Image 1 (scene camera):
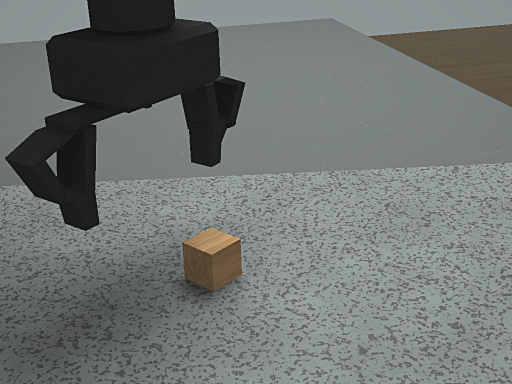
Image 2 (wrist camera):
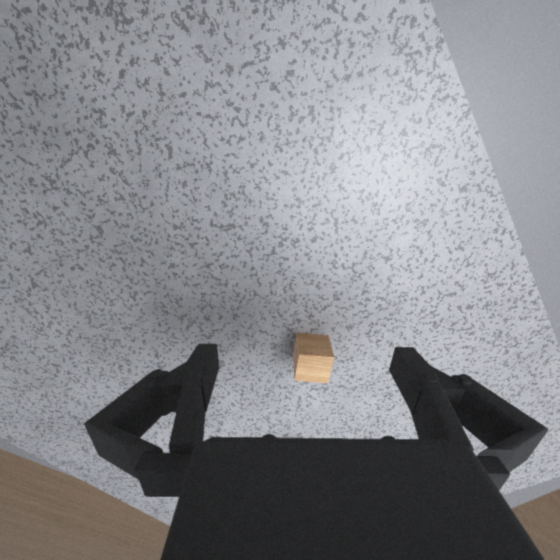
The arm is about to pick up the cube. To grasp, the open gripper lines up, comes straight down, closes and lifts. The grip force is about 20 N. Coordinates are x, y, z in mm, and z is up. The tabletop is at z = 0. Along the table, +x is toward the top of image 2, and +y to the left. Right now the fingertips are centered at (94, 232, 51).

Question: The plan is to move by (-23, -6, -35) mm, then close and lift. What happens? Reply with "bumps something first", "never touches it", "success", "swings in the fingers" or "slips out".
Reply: success
